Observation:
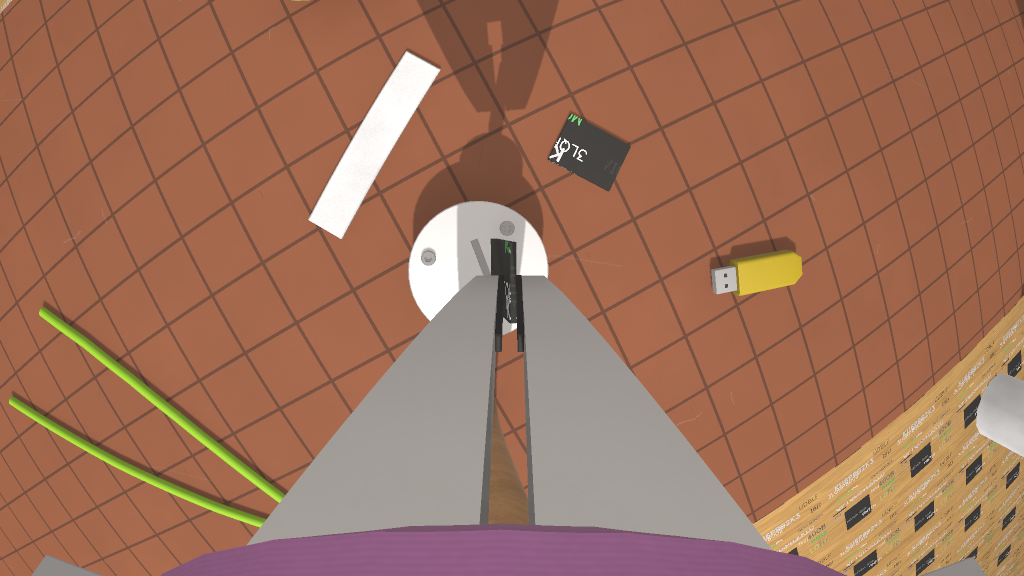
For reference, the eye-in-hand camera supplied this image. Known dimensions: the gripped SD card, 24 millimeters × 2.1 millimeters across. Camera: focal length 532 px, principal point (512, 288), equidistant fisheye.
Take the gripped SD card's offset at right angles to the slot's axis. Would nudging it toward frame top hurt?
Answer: Yes

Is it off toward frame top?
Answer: Yes

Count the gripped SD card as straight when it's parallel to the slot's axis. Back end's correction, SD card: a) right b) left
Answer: b

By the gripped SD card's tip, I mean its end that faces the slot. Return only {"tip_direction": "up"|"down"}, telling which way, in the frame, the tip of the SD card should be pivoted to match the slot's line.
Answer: {"tip_direction": "up"}

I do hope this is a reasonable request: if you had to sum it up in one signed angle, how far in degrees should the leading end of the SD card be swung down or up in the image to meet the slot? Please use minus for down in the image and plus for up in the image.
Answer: +2°

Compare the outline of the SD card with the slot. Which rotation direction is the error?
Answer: Clockwise

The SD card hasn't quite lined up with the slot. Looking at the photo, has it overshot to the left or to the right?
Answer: It has overshot to the right.
